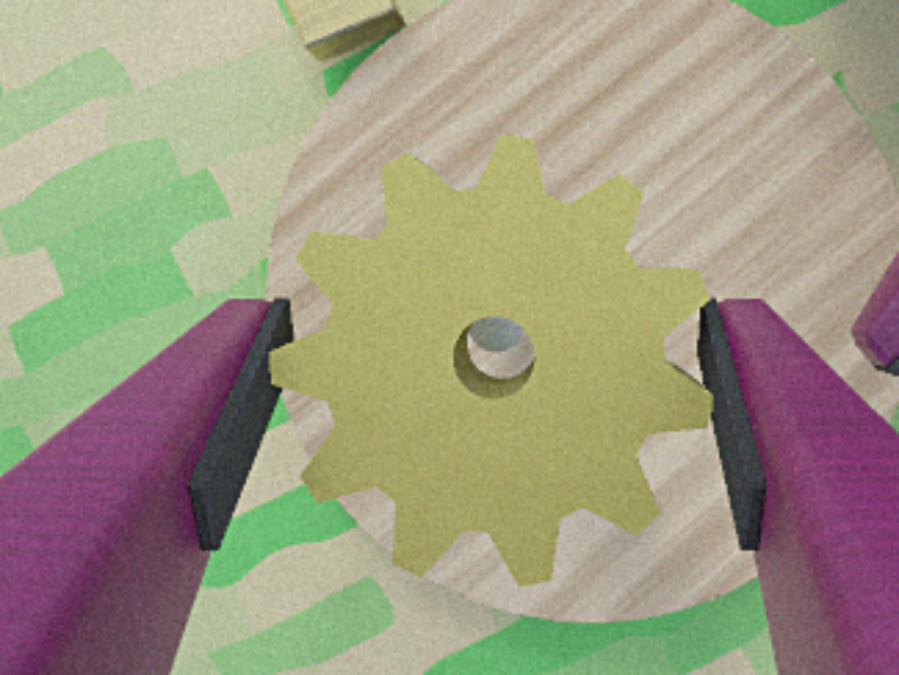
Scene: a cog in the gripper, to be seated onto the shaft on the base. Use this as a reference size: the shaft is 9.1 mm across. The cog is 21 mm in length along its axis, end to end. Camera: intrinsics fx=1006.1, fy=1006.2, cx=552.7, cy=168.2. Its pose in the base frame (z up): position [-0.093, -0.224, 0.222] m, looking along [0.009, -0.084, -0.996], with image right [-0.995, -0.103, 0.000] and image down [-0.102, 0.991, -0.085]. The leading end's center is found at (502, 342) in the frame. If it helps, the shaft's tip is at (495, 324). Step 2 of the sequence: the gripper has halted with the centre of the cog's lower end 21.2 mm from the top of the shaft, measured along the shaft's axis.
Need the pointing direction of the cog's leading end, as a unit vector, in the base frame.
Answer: [0.00, 0.00, -1.00]
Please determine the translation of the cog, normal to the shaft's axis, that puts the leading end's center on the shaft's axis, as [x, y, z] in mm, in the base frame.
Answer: [2.3, -0.9, 0.0]
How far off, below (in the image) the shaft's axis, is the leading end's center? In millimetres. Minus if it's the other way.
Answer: 1.1
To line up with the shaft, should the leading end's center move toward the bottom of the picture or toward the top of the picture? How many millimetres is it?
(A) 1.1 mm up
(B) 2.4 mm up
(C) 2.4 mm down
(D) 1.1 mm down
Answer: A
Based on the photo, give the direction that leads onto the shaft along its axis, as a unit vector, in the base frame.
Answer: [0.00, 0.00, -1.00]
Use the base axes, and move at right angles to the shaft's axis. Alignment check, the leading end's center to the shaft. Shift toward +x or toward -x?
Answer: +x
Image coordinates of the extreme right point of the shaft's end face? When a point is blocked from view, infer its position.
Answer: (523, 324)
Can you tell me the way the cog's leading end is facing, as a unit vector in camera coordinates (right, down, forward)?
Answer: [0.00, 0.08, 1.00]
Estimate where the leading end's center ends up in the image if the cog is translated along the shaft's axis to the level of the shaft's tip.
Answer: (509, 331)
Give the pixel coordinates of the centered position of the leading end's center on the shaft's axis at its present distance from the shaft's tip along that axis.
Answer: (487, 334)
